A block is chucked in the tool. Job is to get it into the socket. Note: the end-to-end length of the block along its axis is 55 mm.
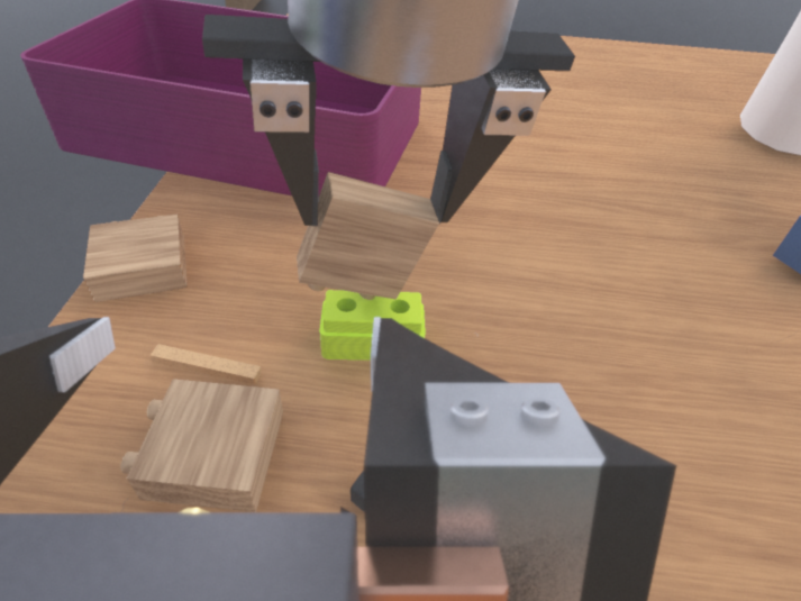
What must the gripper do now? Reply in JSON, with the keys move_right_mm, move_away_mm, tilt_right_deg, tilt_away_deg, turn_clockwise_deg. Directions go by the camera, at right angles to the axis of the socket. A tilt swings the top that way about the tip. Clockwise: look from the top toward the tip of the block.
{"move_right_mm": 15.2, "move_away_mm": -3.6, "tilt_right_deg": -20, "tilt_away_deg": -1, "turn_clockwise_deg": 10}
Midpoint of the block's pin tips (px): (341, 290)
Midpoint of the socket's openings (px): (373, 305)
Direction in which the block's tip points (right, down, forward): [-0.39, 0.67, 0.63]
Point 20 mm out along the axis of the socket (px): (374, 274)
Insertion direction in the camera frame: [-0.04, 0.70, 0.71]
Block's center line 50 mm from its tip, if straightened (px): (338, 201)
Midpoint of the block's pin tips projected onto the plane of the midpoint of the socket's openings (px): (341, 300)
